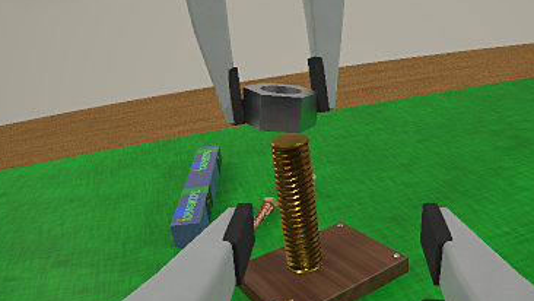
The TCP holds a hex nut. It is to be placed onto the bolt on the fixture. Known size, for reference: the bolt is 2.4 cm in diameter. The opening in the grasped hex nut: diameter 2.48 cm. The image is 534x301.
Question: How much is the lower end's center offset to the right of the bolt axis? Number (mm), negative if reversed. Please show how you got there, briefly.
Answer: Lower end at [278, 123], bolt at [289, 139]
Gap along the axis ≈ 9.6 mm
Pushed straight on, it lands at [280, 138]
Its miss has a component of 9.0 px left
Scale that way ≈ 1.68 px/mm
Offset = 9.0 / 1.68 = 5.4 mm
Answer: -5.4
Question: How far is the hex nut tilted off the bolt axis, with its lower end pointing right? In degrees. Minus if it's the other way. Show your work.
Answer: Lower end at [278, 123]
20 mm back along its center line: [281, 90]
If it were straight, that would be at [274, 90]
The difference has a component of 6.6 px right
At about 1.72 px/mm, that's 6.6 / 1.72 = 3.8 mm
Its top leans asin(3.8 / 20) = 11° that way, so its lower end points left
Answer: -11
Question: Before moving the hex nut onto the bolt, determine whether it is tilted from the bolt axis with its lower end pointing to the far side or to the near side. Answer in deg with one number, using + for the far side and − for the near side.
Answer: -2
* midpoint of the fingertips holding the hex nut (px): [281, 117]
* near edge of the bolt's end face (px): [290, 145]
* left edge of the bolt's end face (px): [271, 141]
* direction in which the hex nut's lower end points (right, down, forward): [-0.11, 0.96, 0.25]
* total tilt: 11 degrees
